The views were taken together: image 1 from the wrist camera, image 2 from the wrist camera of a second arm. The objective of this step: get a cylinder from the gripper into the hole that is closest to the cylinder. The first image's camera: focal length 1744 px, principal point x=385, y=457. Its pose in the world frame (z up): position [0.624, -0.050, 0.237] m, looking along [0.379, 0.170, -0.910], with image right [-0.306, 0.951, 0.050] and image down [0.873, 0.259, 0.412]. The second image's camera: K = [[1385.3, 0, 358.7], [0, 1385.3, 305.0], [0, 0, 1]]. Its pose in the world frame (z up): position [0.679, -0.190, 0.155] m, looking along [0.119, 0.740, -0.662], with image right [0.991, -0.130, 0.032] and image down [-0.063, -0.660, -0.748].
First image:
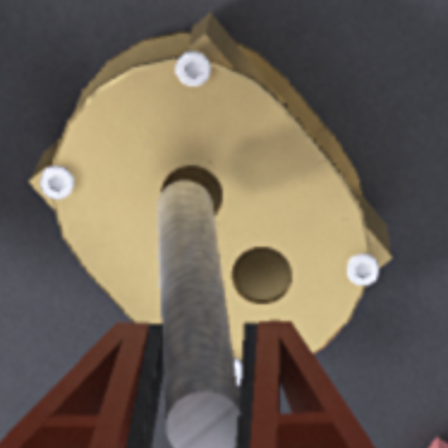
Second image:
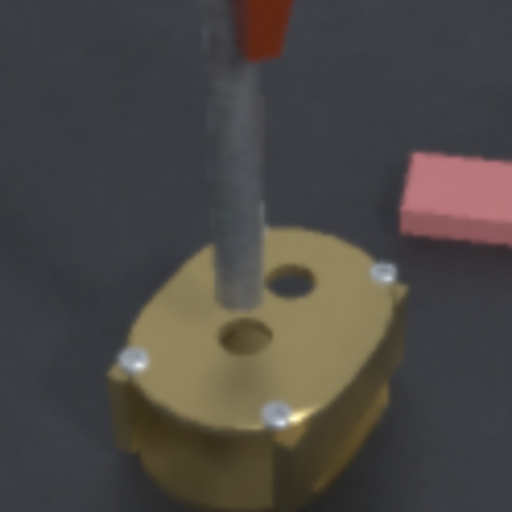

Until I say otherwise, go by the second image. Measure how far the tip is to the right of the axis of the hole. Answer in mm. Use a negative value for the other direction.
-0.5
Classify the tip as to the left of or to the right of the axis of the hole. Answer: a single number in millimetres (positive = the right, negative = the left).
-0.5
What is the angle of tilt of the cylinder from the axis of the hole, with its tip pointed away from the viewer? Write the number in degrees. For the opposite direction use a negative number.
-5
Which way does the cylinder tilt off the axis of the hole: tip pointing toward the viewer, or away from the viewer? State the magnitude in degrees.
5° toward
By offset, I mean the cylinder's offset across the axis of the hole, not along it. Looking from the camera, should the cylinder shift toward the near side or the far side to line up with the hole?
Far side
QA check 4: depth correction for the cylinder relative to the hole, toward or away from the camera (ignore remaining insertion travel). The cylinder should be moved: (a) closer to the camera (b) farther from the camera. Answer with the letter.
b
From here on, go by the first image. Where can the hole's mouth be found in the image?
x=192, y=195
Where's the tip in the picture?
x=184, y=208
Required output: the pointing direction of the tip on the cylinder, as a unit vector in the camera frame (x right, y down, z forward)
[-0.13, -0.44, 0.89]
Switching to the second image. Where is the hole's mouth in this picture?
x=244, y=336
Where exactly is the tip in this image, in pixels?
x=240, y=297
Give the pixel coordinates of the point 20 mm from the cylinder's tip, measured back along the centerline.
x=236, y=174
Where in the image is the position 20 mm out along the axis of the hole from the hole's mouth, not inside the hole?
x=241, y=227
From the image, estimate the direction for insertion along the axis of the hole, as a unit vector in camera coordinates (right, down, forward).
[-0.03, 0.75, 0.66]
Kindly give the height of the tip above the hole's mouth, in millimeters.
8.0
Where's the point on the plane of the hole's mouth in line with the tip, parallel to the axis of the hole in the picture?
x=241, y=339
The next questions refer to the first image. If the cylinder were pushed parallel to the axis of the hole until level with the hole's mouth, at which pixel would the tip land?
x=188, y=190
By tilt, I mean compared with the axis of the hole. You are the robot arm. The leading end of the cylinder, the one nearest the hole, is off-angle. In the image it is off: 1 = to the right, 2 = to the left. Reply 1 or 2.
2
